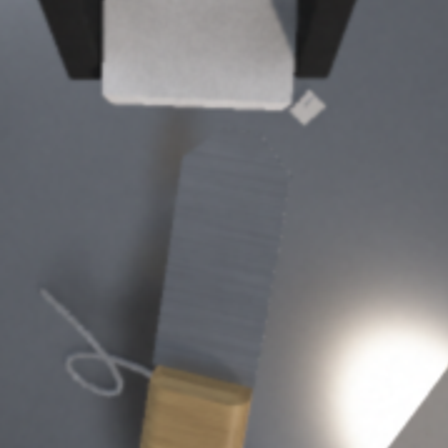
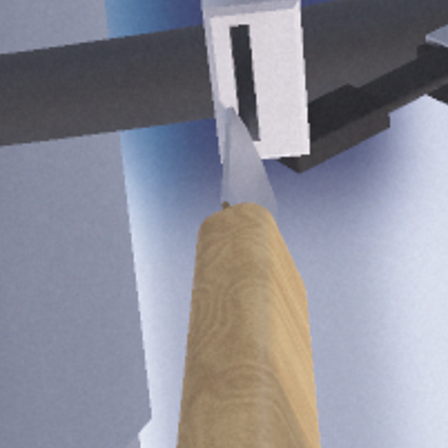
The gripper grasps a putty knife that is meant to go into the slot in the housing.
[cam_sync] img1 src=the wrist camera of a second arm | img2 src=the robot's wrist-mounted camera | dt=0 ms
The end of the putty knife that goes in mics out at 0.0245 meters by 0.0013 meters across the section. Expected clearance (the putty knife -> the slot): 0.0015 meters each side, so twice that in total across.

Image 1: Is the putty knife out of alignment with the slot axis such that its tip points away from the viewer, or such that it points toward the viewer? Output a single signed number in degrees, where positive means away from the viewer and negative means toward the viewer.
-1.4
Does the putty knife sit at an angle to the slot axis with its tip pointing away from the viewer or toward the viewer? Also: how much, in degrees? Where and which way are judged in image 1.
1.4° toward
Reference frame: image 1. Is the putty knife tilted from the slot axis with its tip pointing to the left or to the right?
Right
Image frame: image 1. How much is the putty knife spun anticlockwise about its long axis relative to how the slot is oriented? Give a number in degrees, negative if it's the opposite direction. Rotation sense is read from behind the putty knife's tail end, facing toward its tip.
18.1
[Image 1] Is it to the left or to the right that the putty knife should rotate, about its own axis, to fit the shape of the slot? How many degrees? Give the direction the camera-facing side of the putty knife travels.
18.1° right
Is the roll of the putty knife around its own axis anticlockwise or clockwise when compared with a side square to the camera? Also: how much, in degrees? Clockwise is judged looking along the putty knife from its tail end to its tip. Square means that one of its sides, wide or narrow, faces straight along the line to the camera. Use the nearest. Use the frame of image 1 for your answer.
8.5° anticlockwise
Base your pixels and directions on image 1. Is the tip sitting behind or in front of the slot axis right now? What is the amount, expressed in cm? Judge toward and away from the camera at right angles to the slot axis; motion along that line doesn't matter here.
0.1 cm behind
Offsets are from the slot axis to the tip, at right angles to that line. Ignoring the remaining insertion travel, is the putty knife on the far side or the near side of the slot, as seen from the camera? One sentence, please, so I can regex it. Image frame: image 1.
It is on the far side.
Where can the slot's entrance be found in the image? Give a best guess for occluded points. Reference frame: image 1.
x=189, y=104
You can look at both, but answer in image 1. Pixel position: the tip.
x=242, y=130
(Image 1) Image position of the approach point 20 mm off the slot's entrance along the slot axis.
x=185, y=195
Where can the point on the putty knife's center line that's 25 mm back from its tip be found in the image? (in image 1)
x=224, y=240
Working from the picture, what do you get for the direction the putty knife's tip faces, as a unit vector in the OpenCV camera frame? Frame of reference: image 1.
[0.15, -0.98, -0.15]
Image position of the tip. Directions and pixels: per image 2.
x=252, y=143
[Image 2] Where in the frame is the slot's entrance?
x=245, y=85
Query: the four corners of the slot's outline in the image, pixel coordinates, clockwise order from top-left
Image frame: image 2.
x=228, y=26, x=248, y=24, x=260, y=140, x=241, y=142
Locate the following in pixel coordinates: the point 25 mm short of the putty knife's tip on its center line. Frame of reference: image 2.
x=252, y=187
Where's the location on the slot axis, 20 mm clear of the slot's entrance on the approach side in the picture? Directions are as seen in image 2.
x=249, y=124
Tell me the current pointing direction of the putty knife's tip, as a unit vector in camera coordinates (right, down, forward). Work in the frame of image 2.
[0.00, -0.49, 0.87]
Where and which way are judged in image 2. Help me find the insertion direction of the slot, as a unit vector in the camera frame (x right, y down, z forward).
[-0.05, -0.57, 0.82]
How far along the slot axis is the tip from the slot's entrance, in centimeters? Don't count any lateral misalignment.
0.5 cm
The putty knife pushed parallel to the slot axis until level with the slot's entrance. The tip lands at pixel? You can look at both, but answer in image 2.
x=251, y=133
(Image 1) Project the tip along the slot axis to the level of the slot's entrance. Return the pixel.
x=243, y=106
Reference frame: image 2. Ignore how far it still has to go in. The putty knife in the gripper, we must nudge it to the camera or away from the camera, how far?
To the camera, 12 mm.
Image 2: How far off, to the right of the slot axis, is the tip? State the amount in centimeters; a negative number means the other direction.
0.0
